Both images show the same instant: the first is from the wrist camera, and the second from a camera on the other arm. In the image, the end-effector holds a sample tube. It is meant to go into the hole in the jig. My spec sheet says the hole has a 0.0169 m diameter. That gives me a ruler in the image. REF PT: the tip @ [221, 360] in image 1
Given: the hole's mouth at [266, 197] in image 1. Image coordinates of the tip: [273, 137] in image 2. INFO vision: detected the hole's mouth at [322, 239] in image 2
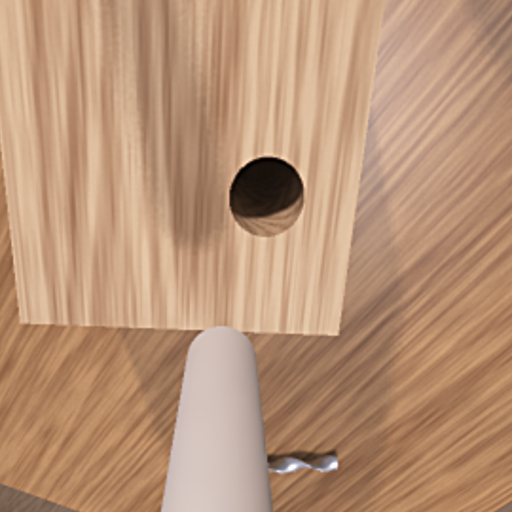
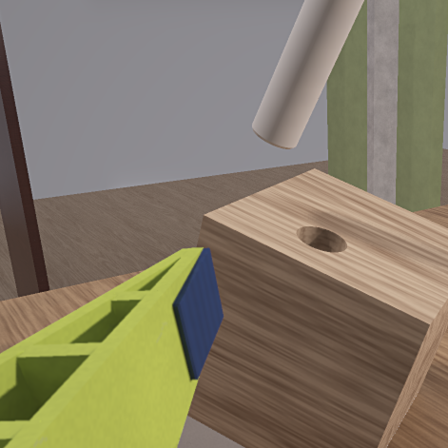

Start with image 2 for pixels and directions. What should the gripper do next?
Tilt the sample tube's rear end 9° to the left and 2° further from the camera, pivoting on its tip. Shift the sample tube 24 mm to the right and 19 mm nearer to the camera. Then guide it straight in.
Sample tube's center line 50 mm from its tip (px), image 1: [219, 438]
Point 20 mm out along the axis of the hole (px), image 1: [272, 224]
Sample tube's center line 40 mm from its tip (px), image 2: [325, 21]
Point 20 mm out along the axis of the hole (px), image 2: [339, 182]
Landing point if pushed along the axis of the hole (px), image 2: [258, 196]
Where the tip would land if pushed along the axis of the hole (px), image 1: [220, 323]
